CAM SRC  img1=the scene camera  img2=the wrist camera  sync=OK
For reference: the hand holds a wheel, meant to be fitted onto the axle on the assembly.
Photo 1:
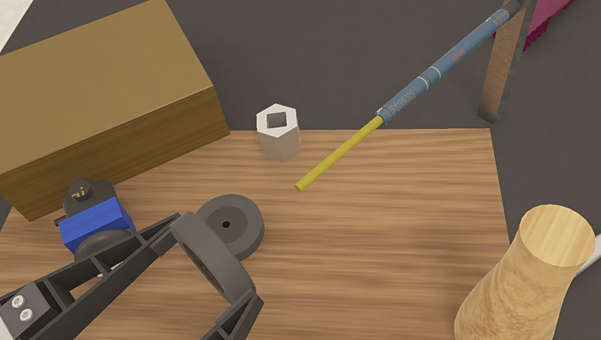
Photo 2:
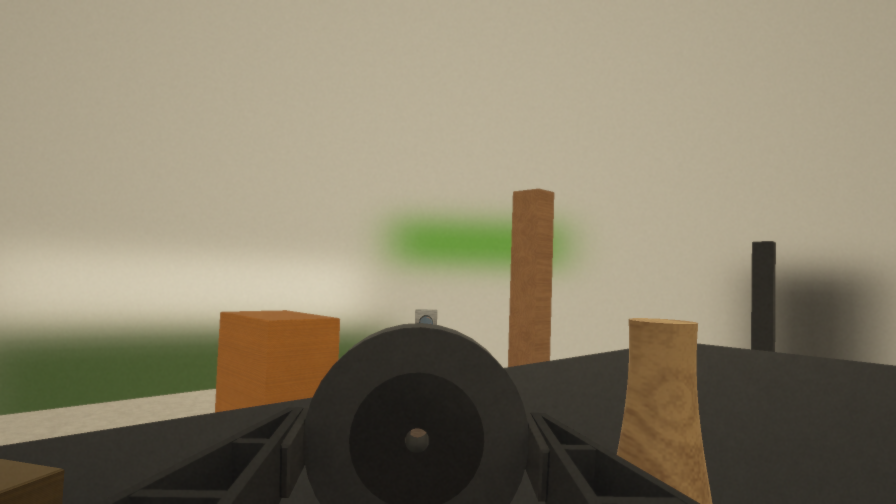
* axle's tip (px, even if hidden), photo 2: [428, 370]

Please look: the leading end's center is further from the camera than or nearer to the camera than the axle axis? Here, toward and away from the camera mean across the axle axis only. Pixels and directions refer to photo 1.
further

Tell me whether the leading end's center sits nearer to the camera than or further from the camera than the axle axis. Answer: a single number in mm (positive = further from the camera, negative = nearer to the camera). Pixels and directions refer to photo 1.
5.3
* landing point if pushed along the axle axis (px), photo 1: [294, 190]

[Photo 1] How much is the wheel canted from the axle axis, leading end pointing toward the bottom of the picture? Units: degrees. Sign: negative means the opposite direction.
0.1

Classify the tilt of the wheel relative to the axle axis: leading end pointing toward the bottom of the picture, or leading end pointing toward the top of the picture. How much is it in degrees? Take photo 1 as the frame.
0.1° down
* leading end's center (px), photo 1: [222, 251]
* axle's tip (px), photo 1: [297, 188]
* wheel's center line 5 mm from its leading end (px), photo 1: [212, 259]
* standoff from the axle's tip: 41.1 mm
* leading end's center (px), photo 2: [417, 426]
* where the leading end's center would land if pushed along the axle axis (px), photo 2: [419, 385]
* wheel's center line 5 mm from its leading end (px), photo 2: [417, 433]
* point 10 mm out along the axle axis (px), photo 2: [429, 377]
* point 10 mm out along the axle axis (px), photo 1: [280, 203]
